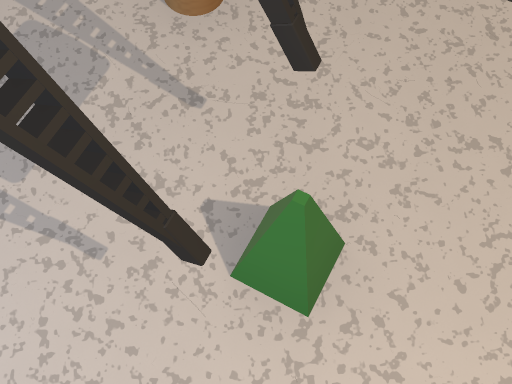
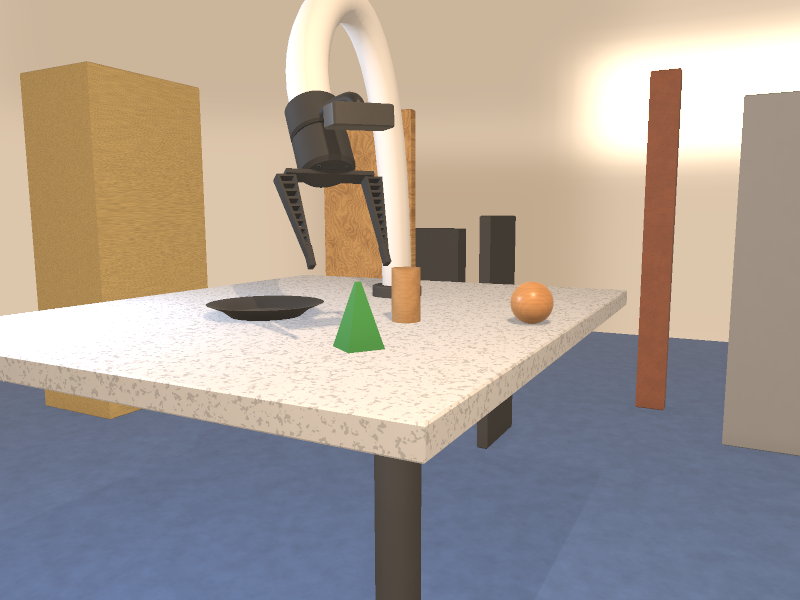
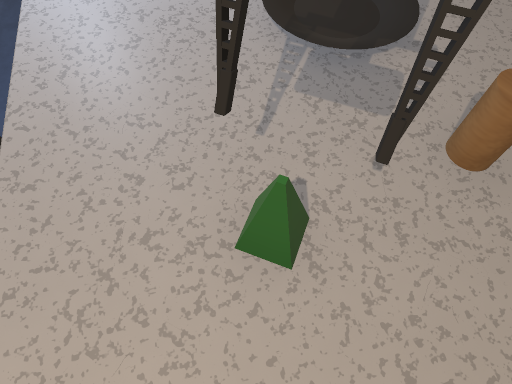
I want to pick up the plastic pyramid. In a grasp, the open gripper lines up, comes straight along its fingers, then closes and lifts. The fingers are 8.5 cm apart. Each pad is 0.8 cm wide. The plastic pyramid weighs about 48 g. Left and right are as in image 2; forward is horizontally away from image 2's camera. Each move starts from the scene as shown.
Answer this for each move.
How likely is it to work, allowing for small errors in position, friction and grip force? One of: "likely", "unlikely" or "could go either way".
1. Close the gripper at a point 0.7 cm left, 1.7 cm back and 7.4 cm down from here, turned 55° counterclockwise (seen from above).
unlikely
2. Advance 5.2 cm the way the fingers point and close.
likely
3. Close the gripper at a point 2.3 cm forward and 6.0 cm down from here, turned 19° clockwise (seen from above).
unlikely
